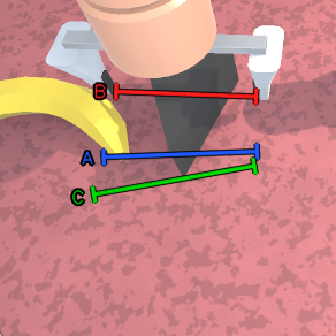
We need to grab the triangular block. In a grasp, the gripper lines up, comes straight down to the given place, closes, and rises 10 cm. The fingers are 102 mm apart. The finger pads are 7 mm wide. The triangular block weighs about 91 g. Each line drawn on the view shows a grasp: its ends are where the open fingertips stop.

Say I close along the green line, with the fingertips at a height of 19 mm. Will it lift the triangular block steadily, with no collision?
No
